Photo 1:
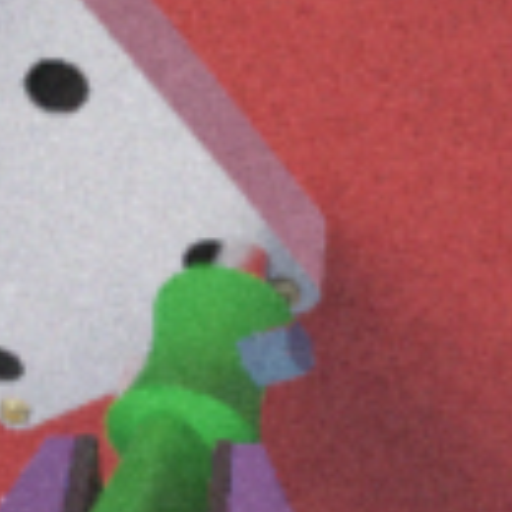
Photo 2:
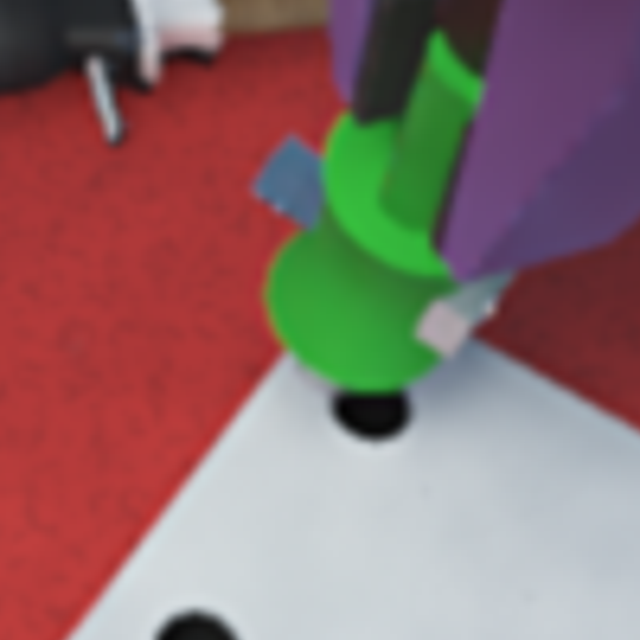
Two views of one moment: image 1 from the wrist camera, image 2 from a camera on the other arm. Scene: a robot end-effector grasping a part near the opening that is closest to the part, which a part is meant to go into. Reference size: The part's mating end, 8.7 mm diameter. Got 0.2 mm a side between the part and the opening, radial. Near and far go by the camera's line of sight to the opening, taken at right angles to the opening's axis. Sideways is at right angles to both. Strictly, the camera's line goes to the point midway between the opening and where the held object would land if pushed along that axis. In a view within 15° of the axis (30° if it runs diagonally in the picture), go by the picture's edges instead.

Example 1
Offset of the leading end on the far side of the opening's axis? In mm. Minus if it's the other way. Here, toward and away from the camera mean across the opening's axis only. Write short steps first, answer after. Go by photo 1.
Photo 1: leading end at (245, 260), opening at (212, 262)
Photo 2: leading end at (328, 362), opening at (370, 407)
Let g be the gap along the axis, d the offset away from photo 1's camera, and s the offset to the right in photo 1
s ≈ 4.9 mm
In photo 1 it looks -1.2 mm out along the axis: 0.67 g + 0.74 d - 0.02 s = -1.2
In photo 2 it looks -6.5 mm across the axis (right is positive): 0.79 d - 0.61 s = -6.5
Solving: g = 3.3 mm, d = -4.4 mm
Answer: -4.4

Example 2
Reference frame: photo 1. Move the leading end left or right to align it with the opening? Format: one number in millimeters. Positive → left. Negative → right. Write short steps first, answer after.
Leading end at (245, 260), opening at (212, 262)
Gap along the axis ≈ 3.1 mm
Pushed straight in, it lands at (247, 247)
Its miss has a component of 31.5 px right
Scale that way ≈ 6.37 px/mm
Offset = 31.5 / 6.37 = 4.9 mm
Answer: +4.9

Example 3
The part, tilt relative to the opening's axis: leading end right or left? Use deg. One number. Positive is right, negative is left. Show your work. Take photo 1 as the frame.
Leading end at (245, 260)
30 mm back along its center line: (196, 401)
If it were straight, that would be at (222, 405)
The difference has a component of 26.2 px left
At about 7.39 px/mm, that's 26.2 / 7.39 = 3.5 mm
Its back end leans asin(3.5 / 30) = 7° that way, so its leading end points right
Answer: +7
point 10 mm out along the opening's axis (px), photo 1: (204, 305)
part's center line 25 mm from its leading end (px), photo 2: (392, 248)
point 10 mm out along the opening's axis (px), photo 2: (392, 357)
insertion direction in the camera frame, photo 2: [-0.07, 0.44, 0.90]
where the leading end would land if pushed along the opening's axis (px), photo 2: (322, 377)

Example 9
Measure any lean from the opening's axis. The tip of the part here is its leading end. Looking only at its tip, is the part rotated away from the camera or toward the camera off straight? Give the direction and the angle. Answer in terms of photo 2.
Away from the camera, 5°
